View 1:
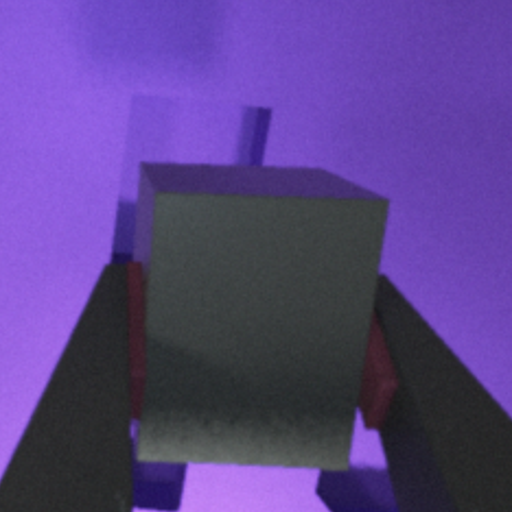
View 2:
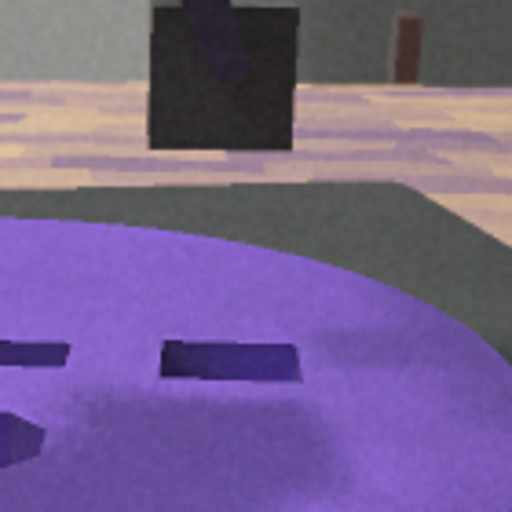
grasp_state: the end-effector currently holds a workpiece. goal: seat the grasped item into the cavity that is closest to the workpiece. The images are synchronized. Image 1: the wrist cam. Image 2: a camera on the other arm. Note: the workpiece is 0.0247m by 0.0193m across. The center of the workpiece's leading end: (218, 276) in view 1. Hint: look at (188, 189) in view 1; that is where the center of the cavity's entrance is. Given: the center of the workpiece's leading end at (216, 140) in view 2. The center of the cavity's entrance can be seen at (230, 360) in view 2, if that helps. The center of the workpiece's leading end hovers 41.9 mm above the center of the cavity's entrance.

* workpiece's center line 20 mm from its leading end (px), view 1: (248, 325)
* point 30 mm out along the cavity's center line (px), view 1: (213, 222)
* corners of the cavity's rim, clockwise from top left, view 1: (131, 93), (272, 108), (241, 280), (109, 266)
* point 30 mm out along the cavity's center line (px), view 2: (236, 206)
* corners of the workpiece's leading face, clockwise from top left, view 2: (146, 130), (278, 131), (291, 151), (148, 150)
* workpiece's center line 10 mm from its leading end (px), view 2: (218, 84)
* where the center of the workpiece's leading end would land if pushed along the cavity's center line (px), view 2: (208, 359)
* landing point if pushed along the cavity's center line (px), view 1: (182, 216)
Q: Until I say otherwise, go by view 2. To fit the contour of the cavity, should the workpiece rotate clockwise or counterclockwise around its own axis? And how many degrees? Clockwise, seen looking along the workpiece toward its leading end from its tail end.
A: clockwise, 4.1°
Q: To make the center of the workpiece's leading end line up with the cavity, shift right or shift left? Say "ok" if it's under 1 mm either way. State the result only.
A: right
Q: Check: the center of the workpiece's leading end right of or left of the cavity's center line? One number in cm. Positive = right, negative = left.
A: -0.41
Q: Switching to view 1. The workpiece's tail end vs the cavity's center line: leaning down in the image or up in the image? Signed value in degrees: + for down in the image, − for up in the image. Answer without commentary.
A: 0.0
